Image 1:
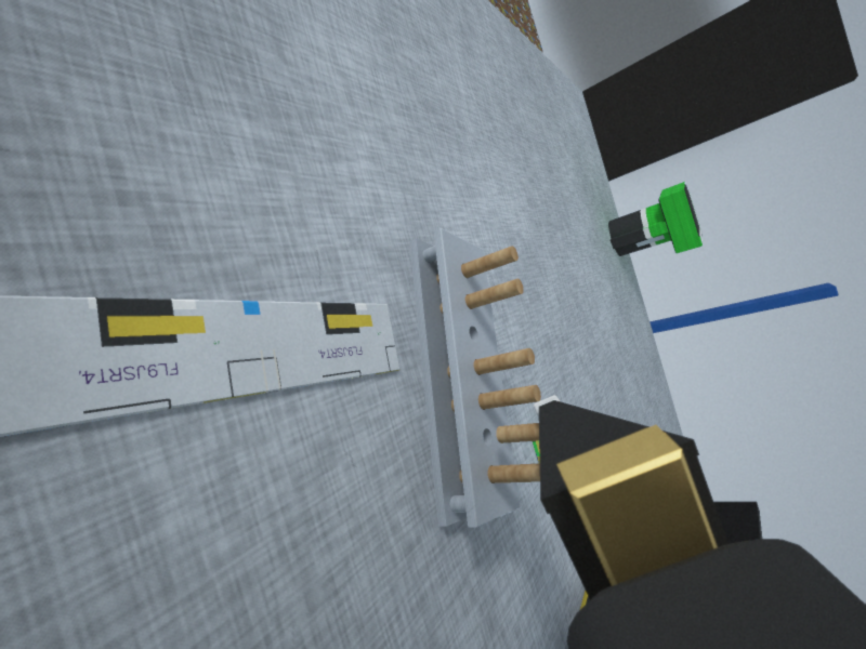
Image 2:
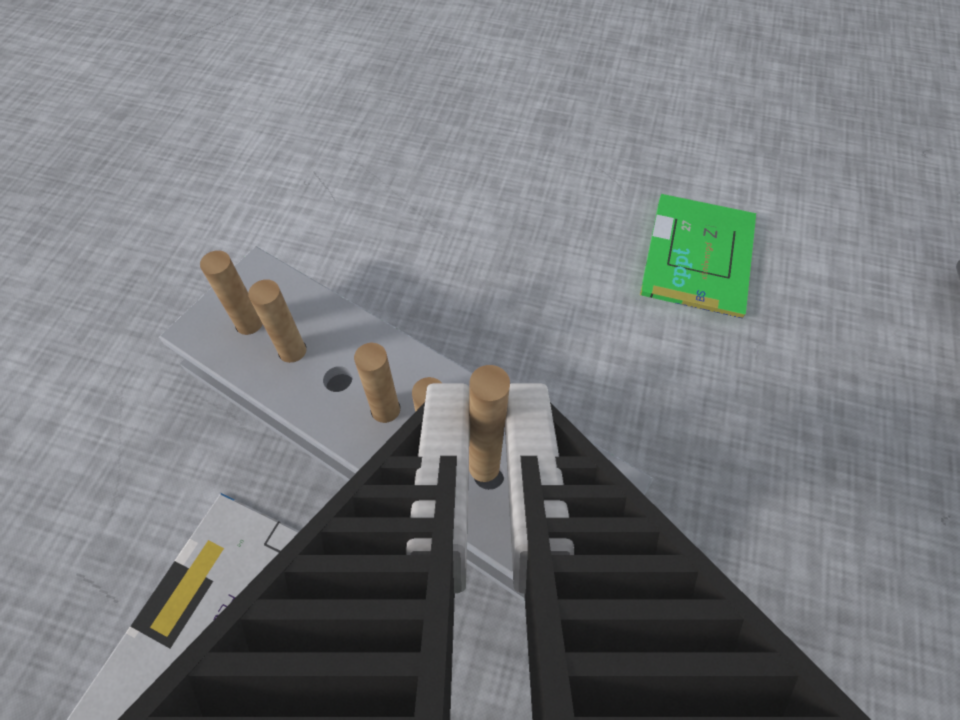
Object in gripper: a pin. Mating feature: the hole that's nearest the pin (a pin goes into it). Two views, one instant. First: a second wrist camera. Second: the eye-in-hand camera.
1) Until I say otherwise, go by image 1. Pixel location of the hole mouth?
x=487, y=437

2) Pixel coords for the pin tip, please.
x=500, y=434

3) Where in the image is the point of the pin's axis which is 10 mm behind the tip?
x=528, y=432

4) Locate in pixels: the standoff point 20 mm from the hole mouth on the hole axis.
x=543, y=431

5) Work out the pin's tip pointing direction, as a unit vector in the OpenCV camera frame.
[-0.79, 0.21, 0.57]

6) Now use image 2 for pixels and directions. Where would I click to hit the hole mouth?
x=489, y=474

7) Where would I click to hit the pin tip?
x=484, y=466

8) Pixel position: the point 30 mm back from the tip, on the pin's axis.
x=489, y=386

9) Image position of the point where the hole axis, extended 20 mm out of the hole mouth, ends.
x=490, y=429

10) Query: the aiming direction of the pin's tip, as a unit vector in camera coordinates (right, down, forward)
[-0.02, 0.50, 0.87]

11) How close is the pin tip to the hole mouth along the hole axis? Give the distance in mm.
6 mm

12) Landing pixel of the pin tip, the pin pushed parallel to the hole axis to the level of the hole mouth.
x=484, y=477

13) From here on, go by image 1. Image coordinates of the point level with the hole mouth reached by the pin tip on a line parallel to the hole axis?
x=485, y=436

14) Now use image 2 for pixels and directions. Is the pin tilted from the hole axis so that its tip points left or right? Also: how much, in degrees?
left, 1°

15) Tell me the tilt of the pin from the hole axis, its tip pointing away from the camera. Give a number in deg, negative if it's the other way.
0

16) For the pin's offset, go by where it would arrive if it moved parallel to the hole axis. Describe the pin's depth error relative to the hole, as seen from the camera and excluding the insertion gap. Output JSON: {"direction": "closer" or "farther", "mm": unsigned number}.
{"direction": "closer", "mm": 1}

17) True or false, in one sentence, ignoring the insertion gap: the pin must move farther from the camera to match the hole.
True, it must move farther from the camera.

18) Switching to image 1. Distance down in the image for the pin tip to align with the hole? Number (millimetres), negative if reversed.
0
